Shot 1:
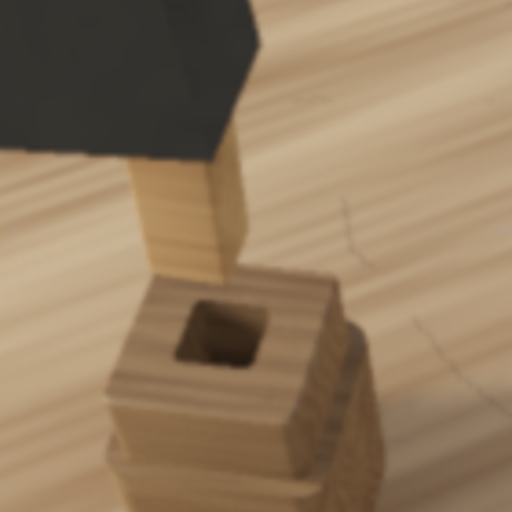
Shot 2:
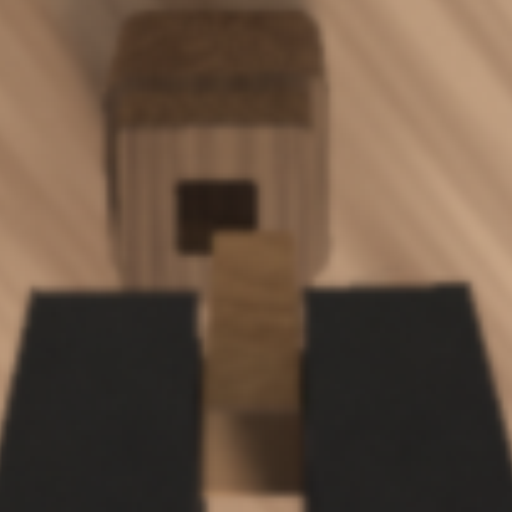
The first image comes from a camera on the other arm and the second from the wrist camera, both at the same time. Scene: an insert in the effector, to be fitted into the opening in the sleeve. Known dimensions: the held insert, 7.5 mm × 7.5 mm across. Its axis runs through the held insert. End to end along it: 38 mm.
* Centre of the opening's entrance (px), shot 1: [223, 333]
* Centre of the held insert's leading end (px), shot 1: [200, 252]
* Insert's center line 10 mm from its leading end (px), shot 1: [186, 173]
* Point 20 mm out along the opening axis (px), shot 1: [185, 195]
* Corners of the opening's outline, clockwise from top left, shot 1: [195, 298], [274, 307], [251, 370], [170, 361]
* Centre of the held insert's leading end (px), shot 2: [254, 268]
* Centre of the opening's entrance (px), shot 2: [216, 218]
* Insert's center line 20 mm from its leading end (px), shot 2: [253, 354]
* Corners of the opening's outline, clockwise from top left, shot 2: [173, 179], [257, 178], [258, 256], [175, 256]
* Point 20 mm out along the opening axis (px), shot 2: [212, 303]
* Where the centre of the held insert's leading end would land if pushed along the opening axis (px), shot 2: [254, 199]
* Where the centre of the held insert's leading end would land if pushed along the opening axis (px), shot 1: [231, 365]
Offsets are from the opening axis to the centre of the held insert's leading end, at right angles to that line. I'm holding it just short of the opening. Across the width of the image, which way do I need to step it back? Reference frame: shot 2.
To the left.
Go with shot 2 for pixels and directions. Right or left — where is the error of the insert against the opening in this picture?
Right
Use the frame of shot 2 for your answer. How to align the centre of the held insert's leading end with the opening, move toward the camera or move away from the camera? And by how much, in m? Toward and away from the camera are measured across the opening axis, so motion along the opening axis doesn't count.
0.0022 m away
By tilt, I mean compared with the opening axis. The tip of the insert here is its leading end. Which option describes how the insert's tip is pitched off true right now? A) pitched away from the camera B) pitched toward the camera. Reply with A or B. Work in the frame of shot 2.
A
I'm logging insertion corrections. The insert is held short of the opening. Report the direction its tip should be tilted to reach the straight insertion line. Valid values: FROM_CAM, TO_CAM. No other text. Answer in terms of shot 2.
TO_CAM
